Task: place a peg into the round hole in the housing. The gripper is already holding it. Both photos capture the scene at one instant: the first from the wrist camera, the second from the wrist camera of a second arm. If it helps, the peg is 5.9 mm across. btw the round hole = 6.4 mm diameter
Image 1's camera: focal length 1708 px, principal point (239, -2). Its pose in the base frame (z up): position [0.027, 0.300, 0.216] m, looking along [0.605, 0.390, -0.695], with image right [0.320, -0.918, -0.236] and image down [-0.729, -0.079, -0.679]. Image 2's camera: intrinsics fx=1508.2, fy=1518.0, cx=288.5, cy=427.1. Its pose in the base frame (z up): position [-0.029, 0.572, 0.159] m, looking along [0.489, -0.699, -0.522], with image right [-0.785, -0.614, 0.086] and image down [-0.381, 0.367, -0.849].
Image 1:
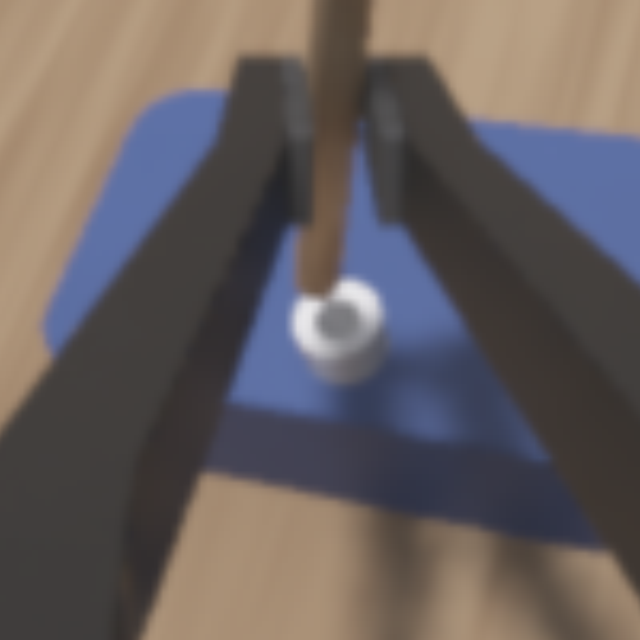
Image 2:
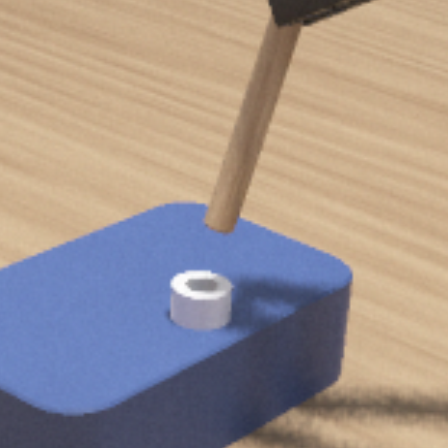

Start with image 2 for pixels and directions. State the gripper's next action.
Swing the peg's tail end 14 deg left and 9 deg closer to the camera, pivoting on its bottom. Move the peg 2.3 mm left and 1.0 mm farther from the camera. Then push it straight in.
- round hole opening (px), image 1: (337, 318)
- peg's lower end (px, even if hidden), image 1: (317, 282)
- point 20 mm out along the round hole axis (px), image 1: (304, 228)
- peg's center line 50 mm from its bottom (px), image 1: (335, 70)
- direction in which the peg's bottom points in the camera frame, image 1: [0.00, 0.56, 0.83]
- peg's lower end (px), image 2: (217, 229)
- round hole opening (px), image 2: (202, 284)
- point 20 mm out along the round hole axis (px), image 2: (208, 186)
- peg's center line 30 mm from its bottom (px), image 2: (269, 72)
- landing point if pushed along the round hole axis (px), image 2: (213, 288)
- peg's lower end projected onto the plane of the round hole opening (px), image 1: (336, 335)
